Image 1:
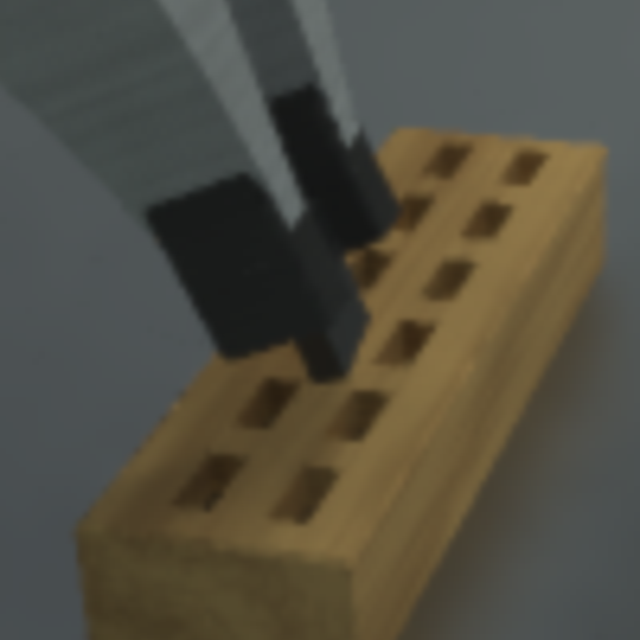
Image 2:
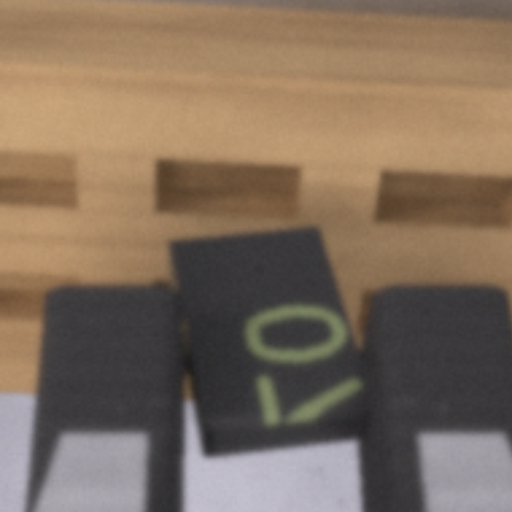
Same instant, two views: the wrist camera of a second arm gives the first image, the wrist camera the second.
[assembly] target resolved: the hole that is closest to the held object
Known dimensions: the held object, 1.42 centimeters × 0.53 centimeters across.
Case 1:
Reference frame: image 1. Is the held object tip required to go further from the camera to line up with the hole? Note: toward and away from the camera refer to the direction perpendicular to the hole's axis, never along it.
yes

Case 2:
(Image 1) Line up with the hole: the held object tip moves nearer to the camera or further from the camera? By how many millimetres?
further, 0.9 mm

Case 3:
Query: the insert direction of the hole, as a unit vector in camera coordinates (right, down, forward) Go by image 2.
[0.01, -0.59, 0.80]

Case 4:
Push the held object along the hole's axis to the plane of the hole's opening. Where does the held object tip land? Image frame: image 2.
(240, 200)

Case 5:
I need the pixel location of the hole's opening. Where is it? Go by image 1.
(357, 415)

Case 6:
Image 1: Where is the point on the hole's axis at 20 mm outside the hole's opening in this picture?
(351, 288)

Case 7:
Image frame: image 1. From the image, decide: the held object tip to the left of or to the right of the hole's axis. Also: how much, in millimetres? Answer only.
left, 1.5 mm

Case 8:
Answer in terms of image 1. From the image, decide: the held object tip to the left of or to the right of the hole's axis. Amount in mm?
left, 1.5 mm

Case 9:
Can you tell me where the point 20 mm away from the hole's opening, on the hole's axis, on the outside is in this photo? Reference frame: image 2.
(228, 289)

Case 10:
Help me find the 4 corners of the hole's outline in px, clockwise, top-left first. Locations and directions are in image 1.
(354, 388), (393, 393), (361, 442), (321, 437)

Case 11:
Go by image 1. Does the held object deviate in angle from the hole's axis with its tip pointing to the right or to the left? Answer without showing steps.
right

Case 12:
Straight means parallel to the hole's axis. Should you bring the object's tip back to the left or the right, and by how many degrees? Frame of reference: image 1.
The left, 18°

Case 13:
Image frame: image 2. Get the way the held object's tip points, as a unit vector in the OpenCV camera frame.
[-0.16, -0.78, 0.60]

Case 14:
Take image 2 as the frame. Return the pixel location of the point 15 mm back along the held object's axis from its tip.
(271, 368)

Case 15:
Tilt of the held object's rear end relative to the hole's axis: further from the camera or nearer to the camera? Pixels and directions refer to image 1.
nearer

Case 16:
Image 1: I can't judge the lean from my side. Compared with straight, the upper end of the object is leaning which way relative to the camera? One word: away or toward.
toward

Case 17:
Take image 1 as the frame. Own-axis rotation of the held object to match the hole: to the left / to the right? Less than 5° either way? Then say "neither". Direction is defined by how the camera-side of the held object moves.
neither

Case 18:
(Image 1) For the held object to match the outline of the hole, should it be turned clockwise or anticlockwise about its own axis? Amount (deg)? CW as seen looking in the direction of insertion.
clockwise, 3°

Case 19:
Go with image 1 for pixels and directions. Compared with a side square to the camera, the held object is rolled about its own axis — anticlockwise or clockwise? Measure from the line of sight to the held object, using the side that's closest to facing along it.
clockwise

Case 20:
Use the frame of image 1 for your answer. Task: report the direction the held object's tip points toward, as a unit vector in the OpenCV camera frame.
[0.32, 0.75, 0.57]

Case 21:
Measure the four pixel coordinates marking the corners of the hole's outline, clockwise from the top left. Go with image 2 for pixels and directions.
(155, 158), (302, 166), (297, 219), (154, 212)

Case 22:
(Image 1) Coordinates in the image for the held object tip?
(344, 355)

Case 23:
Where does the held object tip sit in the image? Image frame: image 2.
(241, 248)

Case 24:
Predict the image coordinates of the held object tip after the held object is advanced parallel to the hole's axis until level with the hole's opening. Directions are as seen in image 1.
(347, 418)

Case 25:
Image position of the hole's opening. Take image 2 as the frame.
(227, 189)
